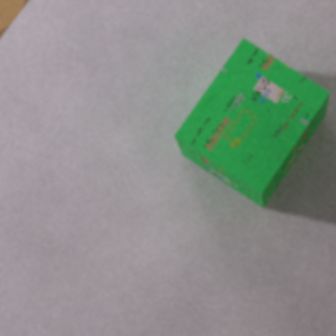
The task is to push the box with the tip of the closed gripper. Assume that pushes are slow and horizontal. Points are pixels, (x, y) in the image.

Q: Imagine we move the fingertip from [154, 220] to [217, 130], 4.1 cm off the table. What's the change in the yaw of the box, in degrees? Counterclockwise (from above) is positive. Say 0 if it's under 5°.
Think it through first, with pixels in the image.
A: In the image, it goes mostly up.
The center of mass is at [253, 125]. Projected to the push's height, it's at [252, 117].
The push's line passes left of the center of mass.
Pushing up, left of the center of mass, turns it clockwise.
Answer: -10
